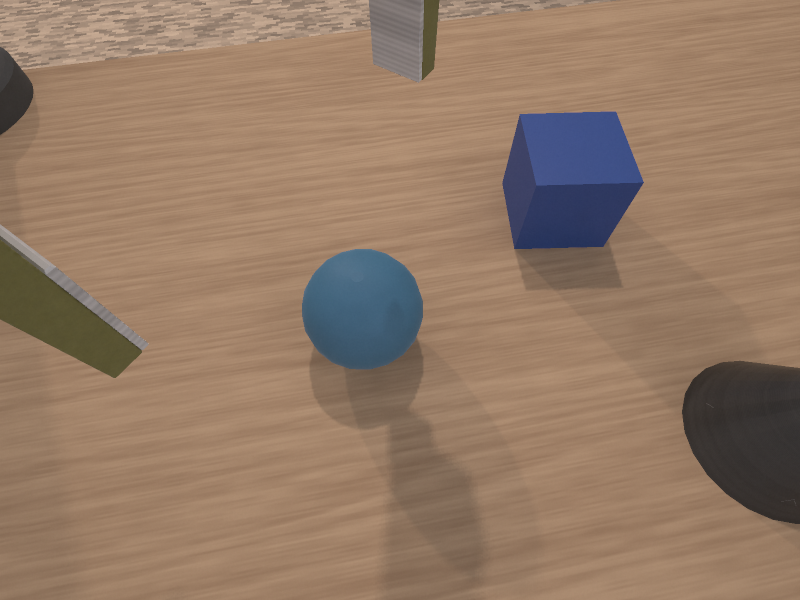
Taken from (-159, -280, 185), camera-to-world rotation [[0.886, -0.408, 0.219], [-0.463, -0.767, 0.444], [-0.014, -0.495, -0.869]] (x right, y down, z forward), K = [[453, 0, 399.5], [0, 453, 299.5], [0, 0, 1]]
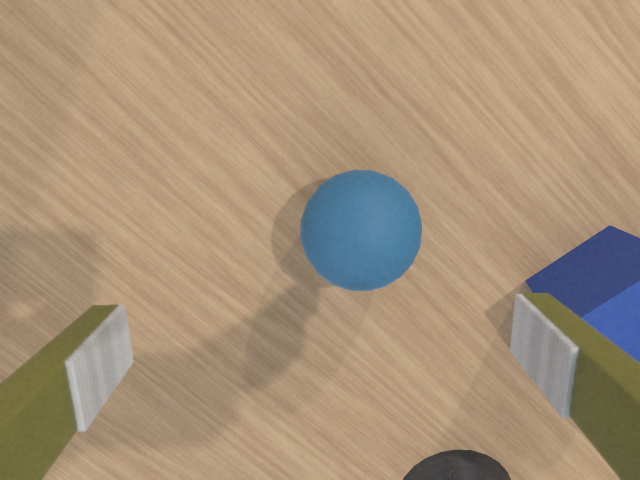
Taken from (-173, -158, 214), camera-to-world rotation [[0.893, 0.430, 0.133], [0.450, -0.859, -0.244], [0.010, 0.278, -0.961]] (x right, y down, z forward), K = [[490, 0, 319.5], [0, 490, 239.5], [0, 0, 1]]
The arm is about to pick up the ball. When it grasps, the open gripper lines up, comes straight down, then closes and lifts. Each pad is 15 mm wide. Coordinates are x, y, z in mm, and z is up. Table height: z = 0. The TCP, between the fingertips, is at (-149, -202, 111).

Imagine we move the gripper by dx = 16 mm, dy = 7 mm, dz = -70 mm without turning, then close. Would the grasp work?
No.

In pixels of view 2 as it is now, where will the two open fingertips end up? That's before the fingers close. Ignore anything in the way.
(245, 248) and (484, 241)
